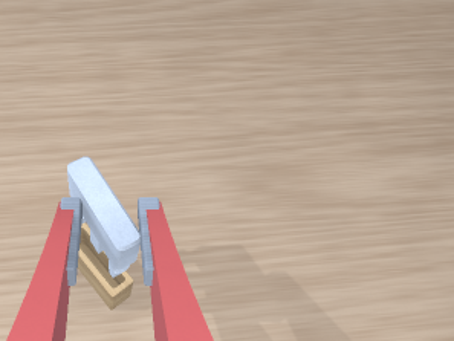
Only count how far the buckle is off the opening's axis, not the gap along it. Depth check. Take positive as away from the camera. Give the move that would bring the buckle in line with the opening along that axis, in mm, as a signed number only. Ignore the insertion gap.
+5.7
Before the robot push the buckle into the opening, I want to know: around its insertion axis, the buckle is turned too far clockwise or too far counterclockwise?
Too far clockwise
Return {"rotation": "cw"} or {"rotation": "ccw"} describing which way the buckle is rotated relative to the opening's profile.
{"rotation": "cw"}
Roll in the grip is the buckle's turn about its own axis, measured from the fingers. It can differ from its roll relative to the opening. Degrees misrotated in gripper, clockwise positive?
-30°
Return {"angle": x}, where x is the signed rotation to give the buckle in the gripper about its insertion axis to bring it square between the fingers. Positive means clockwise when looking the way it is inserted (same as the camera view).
{"angle": 30}
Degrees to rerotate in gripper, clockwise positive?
+30°
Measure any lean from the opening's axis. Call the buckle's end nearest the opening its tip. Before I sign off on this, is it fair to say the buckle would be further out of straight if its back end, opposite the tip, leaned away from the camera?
No
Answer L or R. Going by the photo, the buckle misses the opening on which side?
R
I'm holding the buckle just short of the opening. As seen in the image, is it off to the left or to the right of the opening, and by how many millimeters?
To the right, 1.9 mm
